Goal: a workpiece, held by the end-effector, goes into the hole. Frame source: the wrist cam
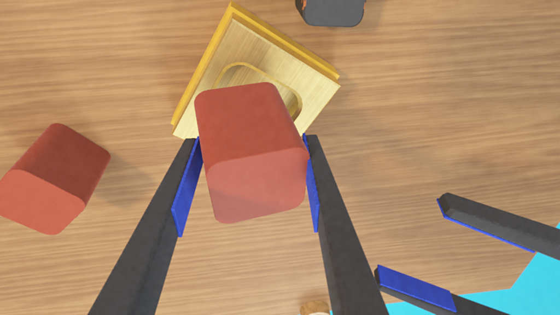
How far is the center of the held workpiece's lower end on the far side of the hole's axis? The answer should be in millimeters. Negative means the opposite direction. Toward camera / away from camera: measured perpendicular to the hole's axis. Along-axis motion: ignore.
-4.8
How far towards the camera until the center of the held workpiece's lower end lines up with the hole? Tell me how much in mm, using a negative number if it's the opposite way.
-4.8
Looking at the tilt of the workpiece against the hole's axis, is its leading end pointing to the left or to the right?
Left
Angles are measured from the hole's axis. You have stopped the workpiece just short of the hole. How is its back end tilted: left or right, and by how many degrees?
Right, 11°
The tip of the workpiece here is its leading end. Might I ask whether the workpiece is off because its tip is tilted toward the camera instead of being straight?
Yes
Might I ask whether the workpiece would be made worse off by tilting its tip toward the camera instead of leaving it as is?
Yes
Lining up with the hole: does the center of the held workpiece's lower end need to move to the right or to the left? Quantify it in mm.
Right, 5.1 mm
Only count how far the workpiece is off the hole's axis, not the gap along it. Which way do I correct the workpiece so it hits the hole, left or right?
right
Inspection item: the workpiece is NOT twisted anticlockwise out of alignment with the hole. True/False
False
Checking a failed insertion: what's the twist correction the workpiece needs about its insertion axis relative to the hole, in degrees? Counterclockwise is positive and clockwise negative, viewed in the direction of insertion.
-34°
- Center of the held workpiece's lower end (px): [239, 119]
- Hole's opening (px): [249, 113]
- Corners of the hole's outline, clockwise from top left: [232, 59], [305, 100], [263, 157], [194, 126]
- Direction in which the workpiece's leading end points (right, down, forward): [-0.28, -0.69, 0.66]
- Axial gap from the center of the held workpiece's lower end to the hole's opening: 14.0 mm
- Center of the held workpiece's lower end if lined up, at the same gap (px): [250, 128]
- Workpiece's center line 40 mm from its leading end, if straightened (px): [239, 176]
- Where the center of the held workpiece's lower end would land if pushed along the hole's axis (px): [239, 105]
